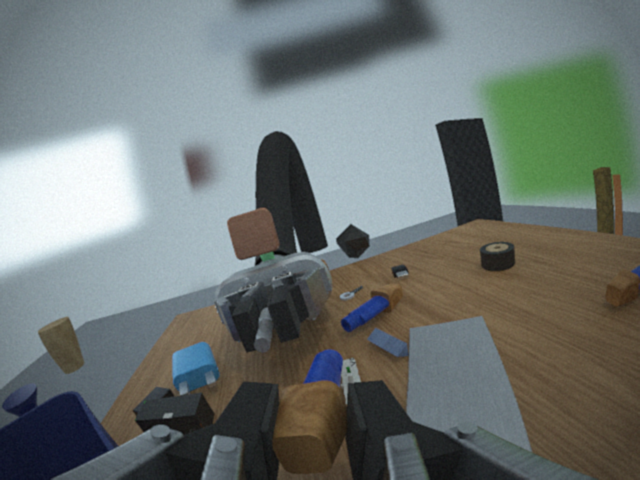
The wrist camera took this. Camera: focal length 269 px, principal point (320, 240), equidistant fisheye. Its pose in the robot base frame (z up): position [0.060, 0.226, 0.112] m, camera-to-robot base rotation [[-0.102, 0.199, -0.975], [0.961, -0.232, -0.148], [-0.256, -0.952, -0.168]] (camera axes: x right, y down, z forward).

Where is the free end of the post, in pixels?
(262, 345)

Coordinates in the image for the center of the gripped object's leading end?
(330, 361)

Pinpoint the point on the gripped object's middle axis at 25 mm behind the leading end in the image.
(322, 386)

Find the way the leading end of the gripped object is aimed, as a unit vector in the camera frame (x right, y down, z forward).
[0.14, 0.03, 0.99]

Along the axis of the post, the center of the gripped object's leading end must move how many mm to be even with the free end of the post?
6.4 mm

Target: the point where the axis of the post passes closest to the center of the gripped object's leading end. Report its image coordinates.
(261, 350)

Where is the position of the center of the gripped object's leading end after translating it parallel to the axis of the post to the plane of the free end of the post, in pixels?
(327, 355)

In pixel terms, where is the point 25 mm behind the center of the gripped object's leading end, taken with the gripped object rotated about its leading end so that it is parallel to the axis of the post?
(340, 389)

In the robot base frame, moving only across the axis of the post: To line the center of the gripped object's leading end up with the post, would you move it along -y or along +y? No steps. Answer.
-y

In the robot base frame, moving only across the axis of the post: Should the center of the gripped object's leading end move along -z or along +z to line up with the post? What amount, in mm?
14.8 mm +z

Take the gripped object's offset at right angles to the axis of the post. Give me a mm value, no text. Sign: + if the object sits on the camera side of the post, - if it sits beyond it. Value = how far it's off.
-8.2

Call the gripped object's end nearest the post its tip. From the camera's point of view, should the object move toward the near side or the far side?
Toward the near side.

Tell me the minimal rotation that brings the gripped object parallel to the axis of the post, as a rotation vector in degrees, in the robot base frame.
[-3, 7, 14]

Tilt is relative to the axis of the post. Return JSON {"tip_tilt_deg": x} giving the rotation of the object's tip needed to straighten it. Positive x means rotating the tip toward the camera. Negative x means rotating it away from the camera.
{"tip_tilt_deg": 4}

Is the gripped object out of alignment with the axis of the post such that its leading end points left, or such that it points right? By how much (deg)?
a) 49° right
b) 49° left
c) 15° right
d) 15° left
c

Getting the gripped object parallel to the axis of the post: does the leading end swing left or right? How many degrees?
15° left

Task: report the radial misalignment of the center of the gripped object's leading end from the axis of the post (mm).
32.4
